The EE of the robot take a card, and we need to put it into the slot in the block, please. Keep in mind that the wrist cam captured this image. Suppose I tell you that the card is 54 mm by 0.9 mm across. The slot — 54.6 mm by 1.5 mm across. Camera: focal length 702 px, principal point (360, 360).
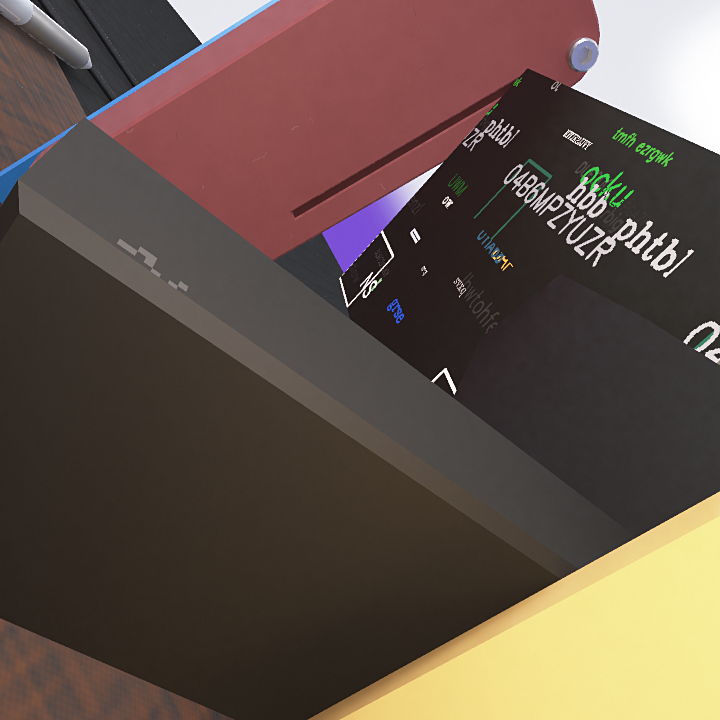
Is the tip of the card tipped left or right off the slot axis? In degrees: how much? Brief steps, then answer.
Tip at (429, 180)
50 mm back along its center line: (508, 285)
If it were straight, that would be at (522, 292)
The difference has a component of 15.1 px left
At about 6.91 px/mm, that's 15.1 / 6.91 = 2.2 mm
Its back end leans asin(2.2 / 50) = 3° that way, so its tip points right
Final answer: Right, 3°
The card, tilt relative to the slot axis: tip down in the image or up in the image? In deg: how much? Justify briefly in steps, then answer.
Tip at (429, 180)
50 mm back along its center line: (508, 285)
If it were straight, that would be at (522, 292)
The difference has a component of 8.6 px up in the image
At about 6.57 px/mm, that's 8.6 / 6.57 = 1.3 mm
Its back end leans asin(1.3 / 50) = 1° that way, so its tip points down in the image
Final answer: Down, 1°
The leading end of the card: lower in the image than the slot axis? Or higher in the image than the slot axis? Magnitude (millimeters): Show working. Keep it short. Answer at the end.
Tip at (429, 180), slot at (407, 148)
Gap along the axis ≈ 9.5 mm
Pushed straight in, it lands at (417, 166)
Its miss has a component of 18.5 px down in the image
Scale that way ≈ 4.82 px/mm
Offset = 18.5 / 4.82 = 3.8 mm
Final answer: Lower, 3.8 mm
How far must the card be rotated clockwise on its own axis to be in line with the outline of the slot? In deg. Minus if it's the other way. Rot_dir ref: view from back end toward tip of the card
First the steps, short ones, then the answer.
Across its tip, its midline runs from (345, 274) to (523, 75)
Matched to the slot, that would run from (317, 244) to (546, 114)
So it's rolled about 20° counterclockwise
Final answer: 20
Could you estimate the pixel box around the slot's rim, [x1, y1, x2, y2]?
[295, 77, 523, 216]
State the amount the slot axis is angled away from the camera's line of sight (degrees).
21°
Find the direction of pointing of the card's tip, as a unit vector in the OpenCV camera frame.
[-0.13, -0.51, 0.85]
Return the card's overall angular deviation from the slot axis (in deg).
3°
